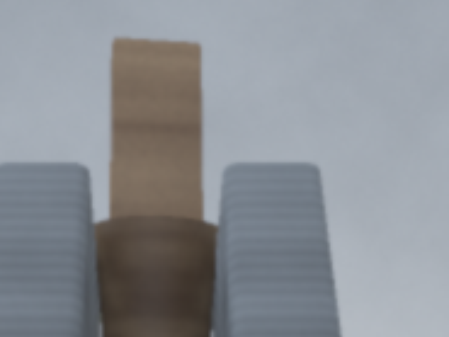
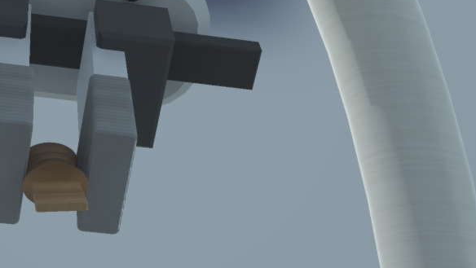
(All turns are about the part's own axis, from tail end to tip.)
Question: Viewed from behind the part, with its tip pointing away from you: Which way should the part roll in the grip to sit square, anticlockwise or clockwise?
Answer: Anticlockwise
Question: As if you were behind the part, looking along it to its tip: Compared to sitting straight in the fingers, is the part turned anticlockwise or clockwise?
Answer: Clockwise
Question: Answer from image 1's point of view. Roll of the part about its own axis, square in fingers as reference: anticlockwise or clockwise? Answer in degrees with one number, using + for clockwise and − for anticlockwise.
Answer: 8
